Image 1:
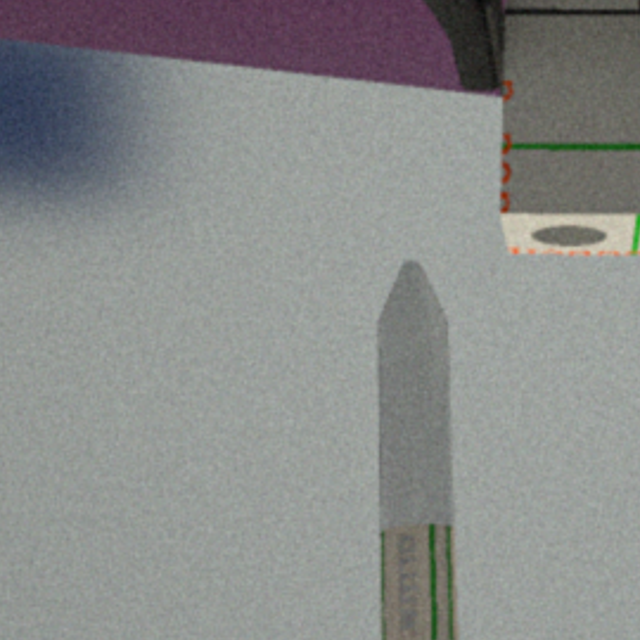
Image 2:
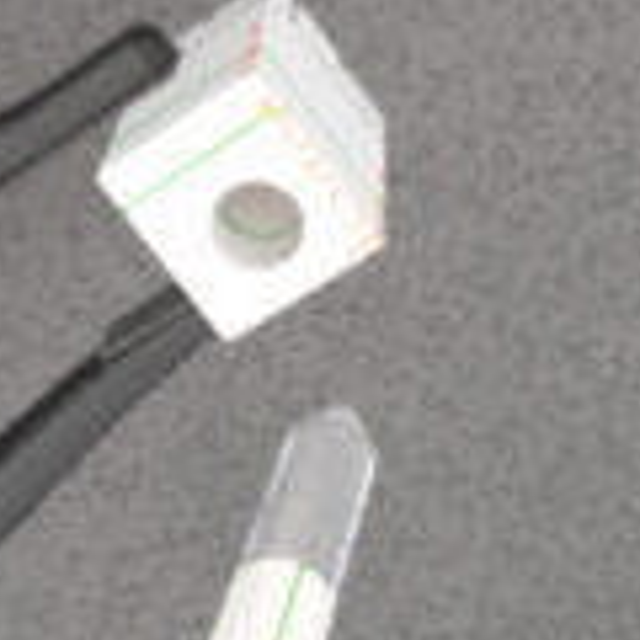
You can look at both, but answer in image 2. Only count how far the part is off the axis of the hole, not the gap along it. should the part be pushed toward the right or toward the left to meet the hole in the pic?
toward the left
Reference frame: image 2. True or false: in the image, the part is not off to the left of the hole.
True
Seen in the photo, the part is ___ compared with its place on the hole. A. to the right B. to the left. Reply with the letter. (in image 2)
A
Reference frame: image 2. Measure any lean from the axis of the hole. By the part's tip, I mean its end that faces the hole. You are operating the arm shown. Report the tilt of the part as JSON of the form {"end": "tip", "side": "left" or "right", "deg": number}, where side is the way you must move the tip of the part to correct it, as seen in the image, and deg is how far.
{"end": "tip", "side": "left", "deg": 7}
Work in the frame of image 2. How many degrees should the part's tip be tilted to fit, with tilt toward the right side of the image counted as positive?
-7°
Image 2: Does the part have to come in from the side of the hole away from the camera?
Yes
